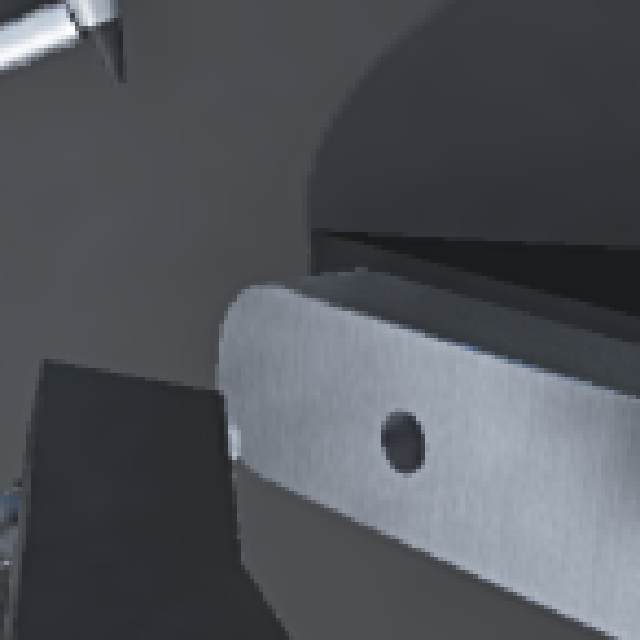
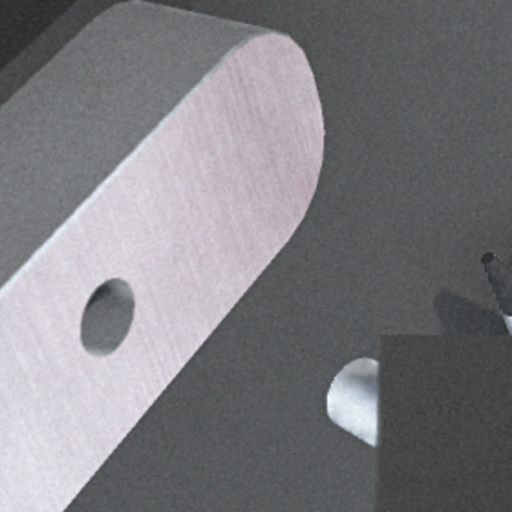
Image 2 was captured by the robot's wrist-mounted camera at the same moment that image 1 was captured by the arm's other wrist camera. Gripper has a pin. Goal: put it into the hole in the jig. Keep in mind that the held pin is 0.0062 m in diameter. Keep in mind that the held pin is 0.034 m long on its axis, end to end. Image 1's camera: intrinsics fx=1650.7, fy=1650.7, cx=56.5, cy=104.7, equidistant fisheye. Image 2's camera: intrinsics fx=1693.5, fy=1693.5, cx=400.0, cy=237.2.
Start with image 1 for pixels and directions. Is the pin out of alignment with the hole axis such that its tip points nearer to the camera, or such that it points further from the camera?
Further

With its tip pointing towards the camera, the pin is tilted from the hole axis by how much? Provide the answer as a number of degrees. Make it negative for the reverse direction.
-12

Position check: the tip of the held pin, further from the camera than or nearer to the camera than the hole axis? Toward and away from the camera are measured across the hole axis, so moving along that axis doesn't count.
Further

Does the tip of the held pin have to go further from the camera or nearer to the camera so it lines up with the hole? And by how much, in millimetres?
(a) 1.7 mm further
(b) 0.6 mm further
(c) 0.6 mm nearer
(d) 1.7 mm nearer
d

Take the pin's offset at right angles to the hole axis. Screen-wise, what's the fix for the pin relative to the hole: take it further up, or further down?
Take it further down on the screen.
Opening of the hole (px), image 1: [403, 442]
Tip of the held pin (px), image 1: [218, 435]
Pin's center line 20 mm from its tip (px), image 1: [81, 495]
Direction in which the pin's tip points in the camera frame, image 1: [0.71, -0.14, 0.69]
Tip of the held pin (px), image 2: [352, 390]
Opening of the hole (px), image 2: [108, 317]
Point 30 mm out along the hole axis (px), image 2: [397, 415]
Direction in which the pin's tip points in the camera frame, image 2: [-0.68, -0.33, 0.65]
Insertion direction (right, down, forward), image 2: [-0.85, -0.24, 0.47]
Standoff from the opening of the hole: 22.8 mm
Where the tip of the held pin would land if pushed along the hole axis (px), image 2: [141, 319]
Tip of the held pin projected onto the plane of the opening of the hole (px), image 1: [385, 404]
